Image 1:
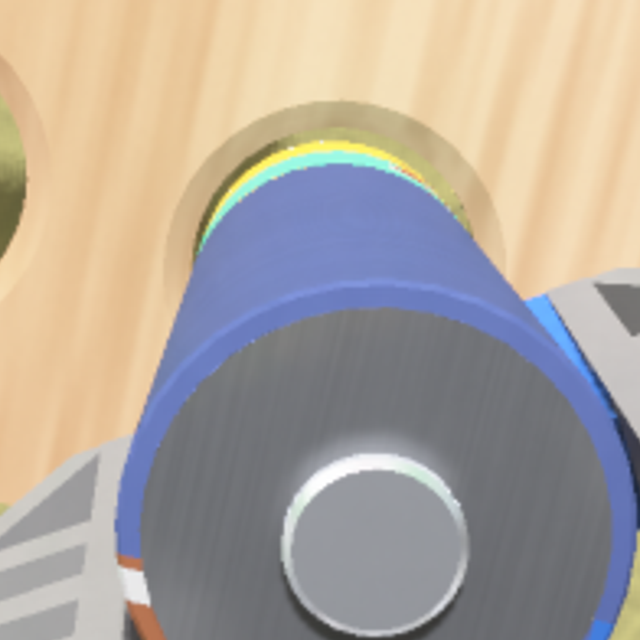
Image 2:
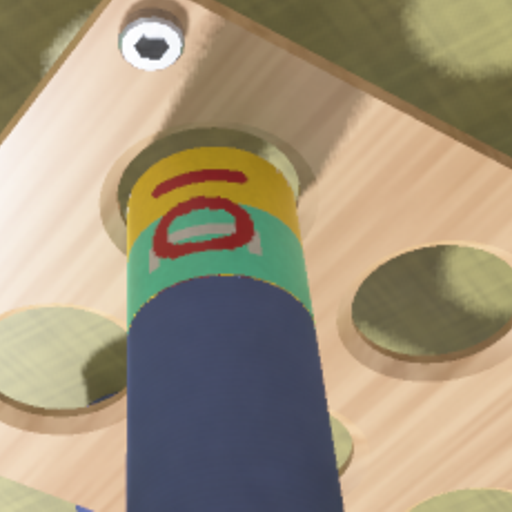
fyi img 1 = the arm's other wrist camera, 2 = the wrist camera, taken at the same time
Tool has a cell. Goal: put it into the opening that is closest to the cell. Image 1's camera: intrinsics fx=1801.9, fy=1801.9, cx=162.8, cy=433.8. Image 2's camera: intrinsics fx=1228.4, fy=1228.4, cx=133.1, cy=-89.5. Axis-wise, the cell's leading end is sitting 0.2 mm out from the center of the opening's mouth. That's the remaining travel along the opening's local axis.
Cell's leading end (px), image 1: (329, 272)
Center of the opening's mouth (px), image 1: (333, 274)
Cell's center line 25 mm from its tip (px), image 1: (340, 336)
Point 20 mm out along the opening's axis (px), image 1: (342, 322)
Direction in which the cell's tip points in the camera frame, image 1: [0.07, -0.23, 0.97]
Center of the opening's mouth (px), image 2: (209, 205)
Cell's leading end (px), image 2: (211, 207)
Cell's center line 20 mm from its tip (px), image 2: (222, 359)
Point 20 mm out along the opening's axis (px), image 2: (220, 356)
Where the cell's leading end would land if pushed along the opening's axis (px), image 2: (211, 206)
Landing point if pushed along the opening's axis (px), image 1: (329, 272)
